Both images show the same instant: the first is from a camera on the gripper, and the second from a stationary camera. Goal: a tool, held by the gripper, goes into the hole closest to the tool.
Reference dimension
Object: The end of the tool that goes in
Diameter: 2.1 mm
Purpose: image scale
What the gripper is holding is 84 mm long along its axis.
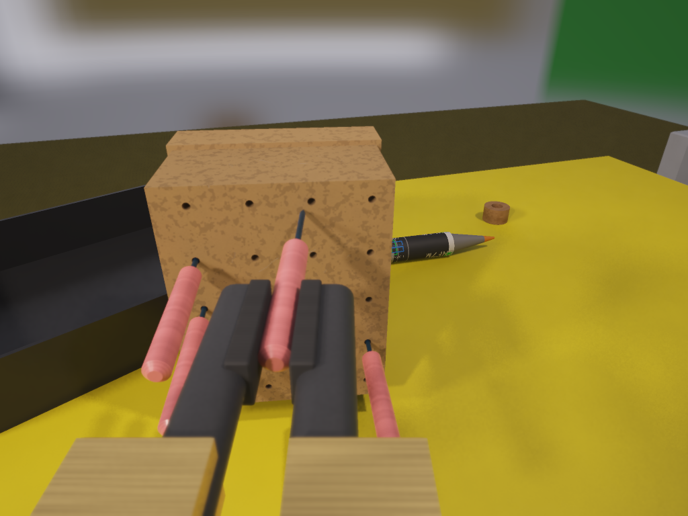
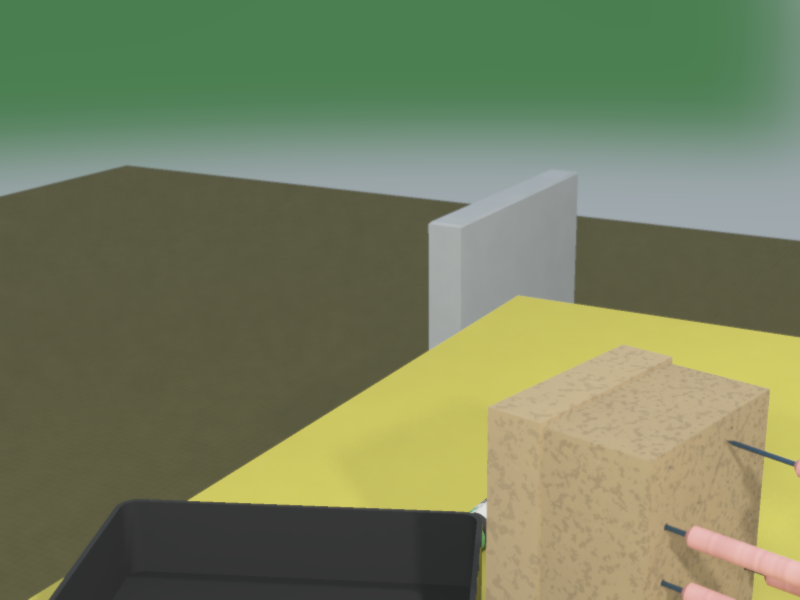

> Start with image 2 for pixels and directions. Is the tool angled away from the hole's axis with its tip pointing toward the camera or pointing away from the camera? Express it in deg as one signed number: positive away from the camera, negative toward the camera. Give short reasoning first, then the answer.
Tip at [726, 440]
20 mm back along its center line: [773, 457]
If it were straight, that would be at [776, 455]
The difference has a component of 1.9 px toward the camera
At about 1.06 px/mm, that's 1.9 / 1.06 = 1.8 mm
Its tail end leans asin(1.8 / 20) = 5° that way, so its tip points away from the camera
Answer: +5
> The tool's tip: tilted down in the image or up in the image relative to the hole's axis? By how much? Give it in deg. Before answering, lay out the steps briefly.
Tip at [726, 440]
20 mm back along its center line: [773, 457]
If it were straight, that would be at [776, 455]
The difference has a component of 2.3 px down in the image
At about 2.72 px/mm, that's 2.3 / 2.72 = 0.8 mm
Its tail end leans asin(0.8 / 20) = 2° that way, so its tip points up in the image
Answer: up, 2°
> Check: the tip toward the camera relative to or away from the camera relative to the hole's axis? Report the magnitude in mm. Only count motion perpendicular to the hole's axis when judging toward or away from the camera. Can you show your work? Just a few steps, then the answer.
Image 2: tip at [726, 440], hole at [731, 430]
Image 1: tip at [303, 209], hole at [311, 201]
Let g be the gap along the axis, d the offset away from image 2's camera, and s the offset downward in image 2
s ≈ 4.2 mm
In image 2 it looks -0.5 mm out along the axis: 0.91 g + 0.4 d = -0.5
In image 1 it looks -3.3 mm across the axis (right is positive): 0.88 d - 0.48 s = -3.3
Solving: g = 0.1 mm, d = -1.5 mm
Answer: toward, 1.5 mm
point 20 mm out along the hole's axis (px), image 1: [313, 224]
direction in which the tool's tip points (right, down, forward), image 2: [-0.67, -0.21, 0.71]
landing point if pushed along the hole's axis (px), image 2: [726, 440]
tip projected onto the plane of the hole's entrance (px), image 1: [303, 209]
